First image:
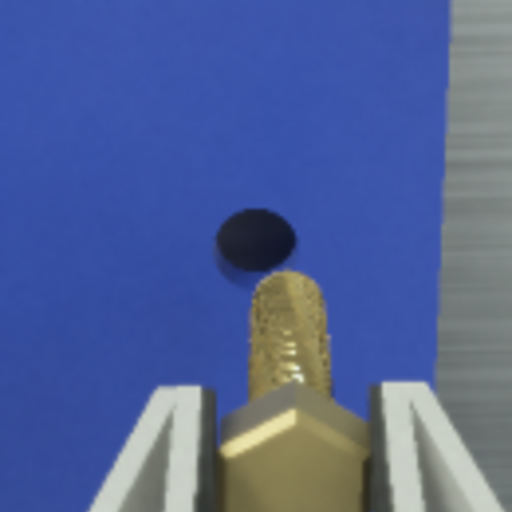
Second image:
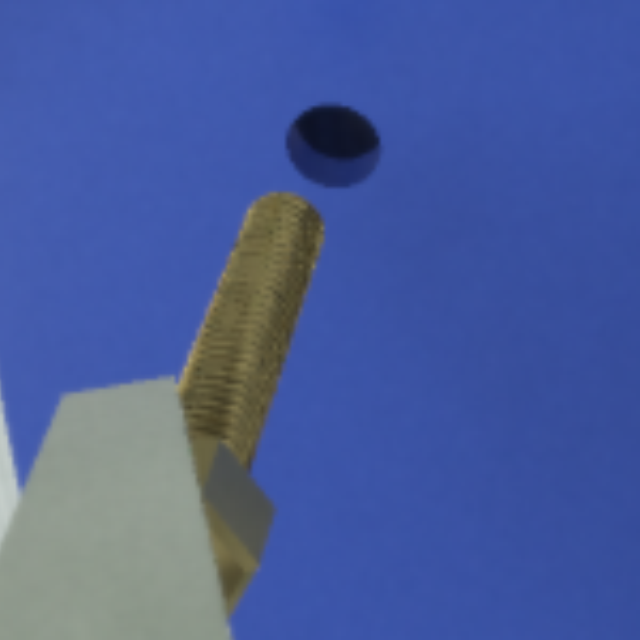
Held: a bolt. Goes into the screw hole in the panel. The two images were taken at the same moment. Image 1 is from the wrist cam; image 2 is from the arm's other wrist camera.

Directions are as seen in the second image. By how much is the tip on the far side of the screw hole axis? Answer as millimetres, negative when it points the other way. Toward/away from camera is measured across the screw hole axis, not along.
-2.2
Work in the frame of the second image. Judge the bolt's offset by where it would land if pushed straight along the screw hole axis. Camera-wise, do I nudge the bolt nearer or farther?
farther
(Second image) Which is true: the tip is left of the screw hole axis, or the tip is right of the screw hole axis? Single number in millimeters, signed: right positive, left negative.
-2.0
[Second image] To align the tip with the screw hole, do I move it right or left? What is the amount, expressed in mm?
right, 2.0 mm
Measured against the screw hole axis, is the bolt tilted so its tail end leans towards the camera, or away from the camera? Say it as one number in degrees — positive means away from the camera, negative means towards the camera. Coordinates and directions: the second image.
1
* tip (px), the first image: (287, 305)
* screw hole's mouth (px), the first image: (256, 249)
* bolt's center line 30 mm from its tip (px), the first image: (292, 457)
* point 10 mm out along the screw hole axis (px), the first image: (254, 290)
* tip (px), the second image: (285, 225)
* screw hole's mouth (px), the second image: (333, 146)
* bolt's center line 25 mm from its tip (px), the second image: (207, 442)
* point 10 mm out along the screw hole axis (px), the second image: (317, 212)
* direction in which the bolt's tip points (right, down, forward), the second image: [0.25, -0.37, 0.89]
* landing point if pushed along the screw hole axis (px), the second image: (315, 116)
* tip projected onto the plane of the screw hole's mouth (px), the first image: (286, 237)
